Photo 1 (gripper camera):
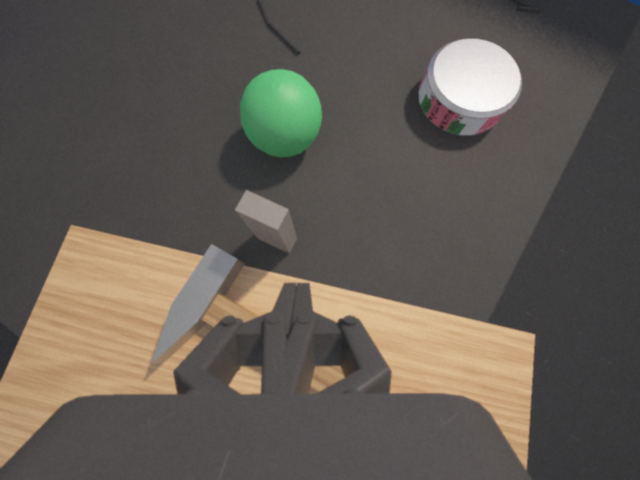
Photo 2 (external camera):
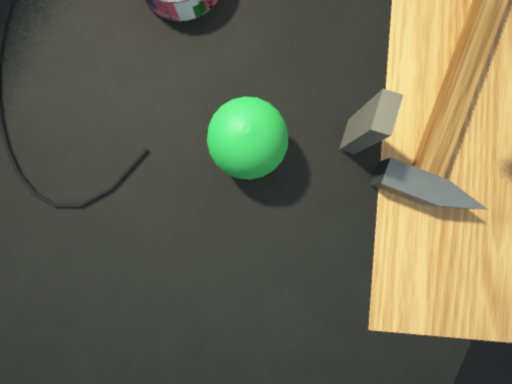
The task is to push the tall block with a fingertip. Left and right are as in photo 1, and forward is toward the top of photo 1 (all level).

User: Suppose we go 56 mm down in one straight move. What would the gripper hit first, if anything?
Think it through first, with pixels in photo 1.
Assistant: Path of the gripper's tip: [297, 295] to [303, 300]
Height above the table: 125 mm to 69 mm
Nothing is in the way.
Answer: Nothing
